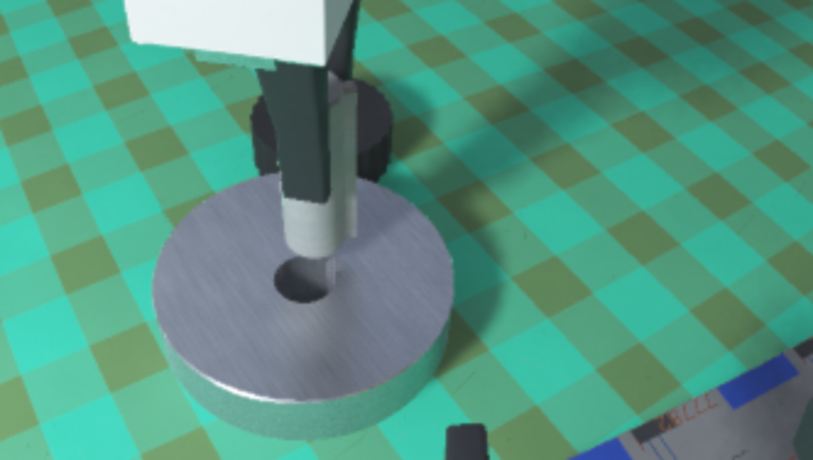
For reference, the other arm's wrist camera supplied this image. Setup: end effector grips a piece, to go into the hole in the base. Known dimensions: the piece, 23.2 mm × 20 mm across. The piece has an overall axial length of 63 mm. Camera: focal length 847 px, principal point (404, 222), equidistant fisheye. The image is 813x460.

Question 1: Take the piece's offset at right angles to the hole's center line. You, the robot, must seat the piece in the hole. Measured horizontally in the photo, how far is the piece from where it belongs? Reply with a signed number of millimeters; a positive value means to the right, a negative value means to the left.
+4 mm
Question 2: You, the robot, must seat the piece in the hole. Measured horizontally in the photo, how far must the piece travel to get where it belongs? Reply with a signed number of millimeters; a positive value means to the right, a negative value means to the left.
-4 mm
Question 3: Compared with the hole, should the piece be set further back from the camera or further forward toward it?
Further forward
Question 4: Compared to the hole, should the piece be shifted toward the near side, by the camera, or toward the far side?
Toward the near side, 10 mm.
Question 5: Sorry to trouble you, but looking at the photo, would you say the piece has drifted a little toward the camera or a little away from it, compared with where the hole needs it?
away
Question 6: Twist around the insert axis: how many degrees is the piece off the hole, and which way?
26°, clockwise
